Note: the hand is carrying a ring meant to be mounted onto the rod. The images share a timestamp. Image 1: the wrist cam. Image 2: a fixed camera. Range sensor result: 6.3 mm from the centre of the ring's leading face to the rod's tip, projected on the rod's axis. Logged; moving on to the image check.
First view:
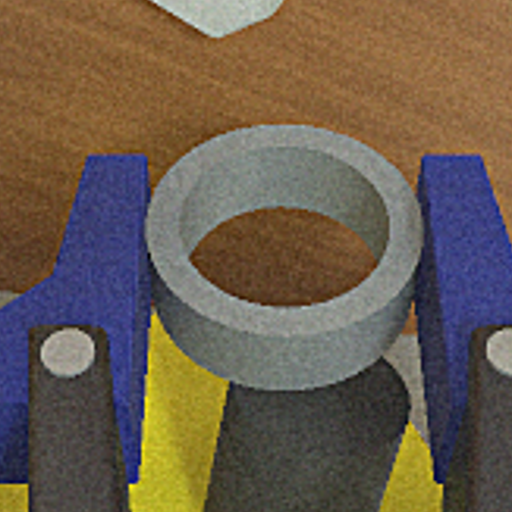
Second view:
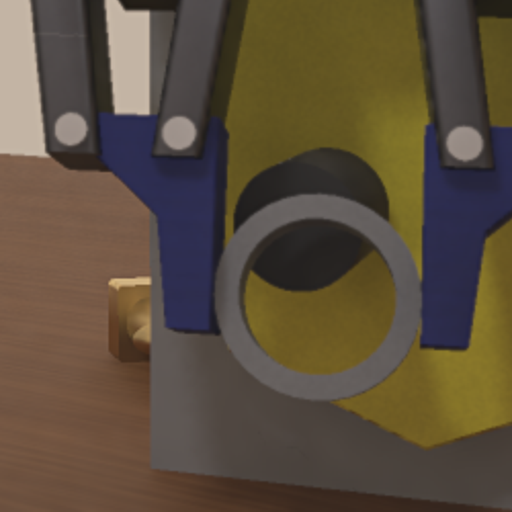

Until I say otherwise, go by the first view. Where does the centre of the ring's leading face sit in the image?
[282, 281]
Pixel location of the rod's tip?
[320, 388]
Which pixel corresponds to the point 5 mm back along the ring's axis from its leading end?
[283, 252]
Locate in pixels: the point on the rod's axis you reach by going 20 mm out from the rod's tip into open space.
[361, 234]
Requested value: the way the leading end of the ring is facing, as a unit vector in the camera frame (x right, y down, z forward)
[0.00, 0.63, 0.77]
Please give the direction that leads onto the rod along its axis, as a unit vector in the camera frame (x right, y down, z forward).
[-0.16, 0.80, 0.58]
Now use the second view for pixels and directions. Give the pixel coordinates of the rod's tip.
[296, 227]
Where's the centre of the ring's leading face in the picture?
[320, 300]
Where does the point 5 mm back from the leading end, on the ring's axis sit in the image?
[318, 298]
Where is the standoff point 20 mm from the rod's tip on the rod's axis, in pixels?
[263, 248]
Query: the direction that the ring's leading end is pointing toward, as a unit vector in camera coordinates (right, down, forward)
[0.23, 0.23, 0.95]
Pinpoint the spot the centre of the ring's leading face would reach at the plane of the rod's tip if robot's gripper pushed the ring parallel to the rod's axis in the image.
[329, 292]
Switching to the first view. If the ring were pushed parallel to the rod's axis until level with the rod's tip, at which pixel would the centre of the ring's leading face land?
[272, 326]
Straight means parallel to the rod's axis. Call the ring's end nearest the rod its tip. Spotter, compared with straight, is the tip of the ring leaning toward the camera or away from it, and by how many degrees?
Away from the camera, 16°
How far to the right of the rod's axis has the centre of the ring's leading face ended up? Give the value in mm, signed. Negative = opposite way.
-7
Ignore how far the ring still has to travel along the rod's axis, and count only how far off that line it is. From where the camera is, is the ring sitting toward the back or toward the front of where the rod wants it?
back
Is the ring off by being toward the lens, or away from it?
Away from the lens, 8 mm.
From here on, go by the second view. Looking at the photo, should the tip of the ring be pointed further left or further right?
It should be pointed further right.
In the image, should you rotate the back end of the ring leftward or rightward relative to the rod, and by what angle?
Leftward, 9°
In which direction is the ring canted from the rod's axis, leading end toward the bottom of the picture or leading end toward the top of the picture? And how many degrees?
15° down
